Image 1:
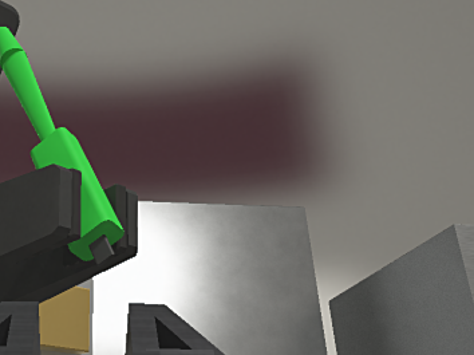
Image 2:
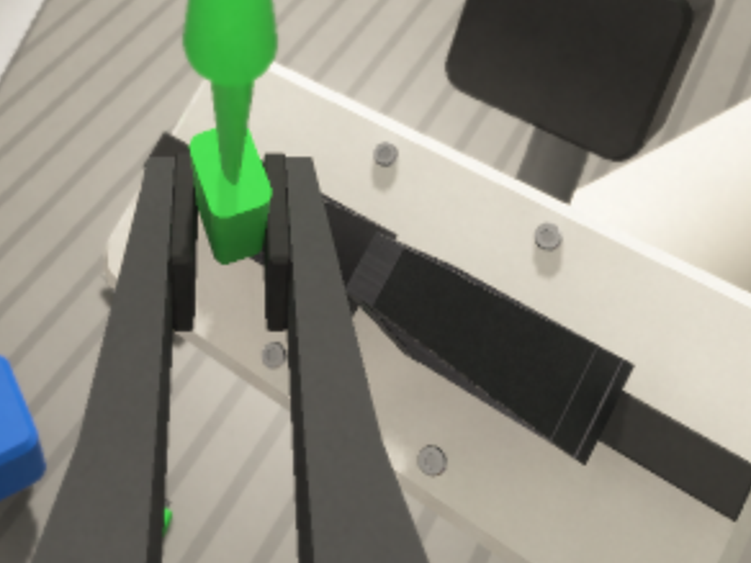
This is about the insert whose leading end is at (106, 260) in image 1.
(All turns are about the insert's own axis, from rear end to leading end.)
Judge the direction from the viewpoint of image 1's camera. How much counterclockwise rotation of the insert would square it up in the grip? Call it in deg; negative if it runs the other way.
19
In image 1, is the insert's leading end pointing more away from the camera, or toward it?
Toward
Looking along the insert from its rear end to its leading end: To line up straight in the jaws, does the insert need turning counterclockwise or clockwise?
Clockwise
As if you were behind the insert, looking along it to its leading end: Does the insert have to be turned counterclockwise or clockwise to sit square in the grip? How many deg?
Clockwise, 19°
